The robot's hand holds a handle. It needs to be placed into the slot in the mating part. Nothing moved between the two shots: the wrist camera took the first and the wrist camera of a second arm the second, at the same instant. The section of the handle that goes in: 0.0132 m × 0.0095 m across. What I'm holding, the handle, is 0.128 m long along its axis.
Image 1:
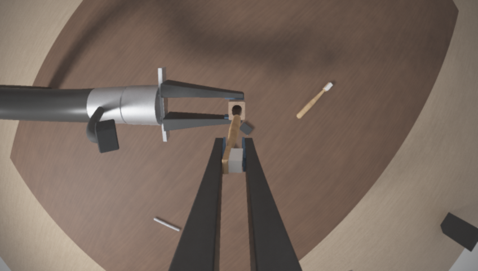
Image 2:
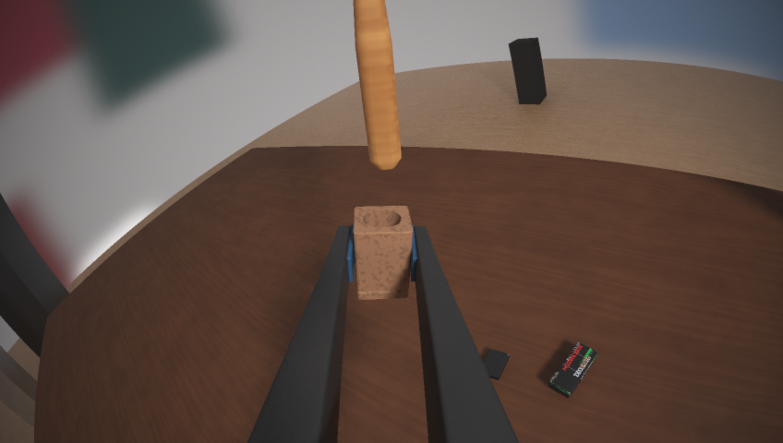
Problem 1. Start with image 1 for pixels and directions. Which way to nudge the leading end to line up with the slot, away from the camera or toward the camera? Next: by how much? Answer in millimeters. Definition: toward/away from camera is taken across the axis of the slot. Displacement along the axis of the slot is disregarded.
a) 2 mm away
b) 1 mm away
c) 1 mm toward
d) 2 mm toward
d
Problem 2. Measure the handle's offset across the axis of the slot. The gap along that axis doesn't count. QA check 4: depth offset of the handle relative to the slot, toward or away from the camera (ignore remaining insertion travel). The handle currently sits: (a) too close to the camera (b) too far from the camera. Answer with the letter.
b
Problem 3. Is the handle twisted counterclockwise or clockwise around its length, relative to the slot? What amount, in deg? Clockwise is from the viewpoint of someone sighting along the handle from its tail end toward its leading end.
0°
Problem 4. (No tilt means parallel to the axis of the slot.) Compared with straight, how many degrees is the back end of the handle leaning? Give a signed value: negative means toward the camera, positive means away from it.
-6°
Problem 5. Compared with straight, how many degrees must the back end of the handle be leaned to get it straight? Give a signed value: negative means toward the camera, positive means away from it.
+6°
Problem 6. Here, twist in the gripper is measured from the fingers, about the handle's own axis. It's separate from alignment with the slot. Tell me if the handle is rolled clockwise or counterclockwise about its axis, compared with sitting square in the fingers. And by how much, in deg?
0°
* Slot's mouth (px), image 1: (236, 111)
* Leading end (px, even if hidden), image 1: (237, 119)
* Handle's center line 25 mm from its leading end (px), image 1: (235, 124)
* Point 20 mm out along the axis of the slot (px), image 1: (237, 115)
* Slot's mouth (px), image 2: (382, 218)
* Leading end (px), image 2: (386, 166)
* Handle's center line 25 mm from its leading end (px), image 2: (380, 110)
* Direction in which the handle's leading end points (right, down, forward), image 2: [0.08, 0.78, 0.63]
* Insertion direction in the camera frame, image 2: [-0.02, 0.83, 0.56]
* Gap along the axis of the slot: 27 mm
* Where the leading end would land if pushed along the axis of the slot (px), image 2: (385, 218)
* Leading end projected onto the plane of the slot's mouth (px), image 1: (236, 112)
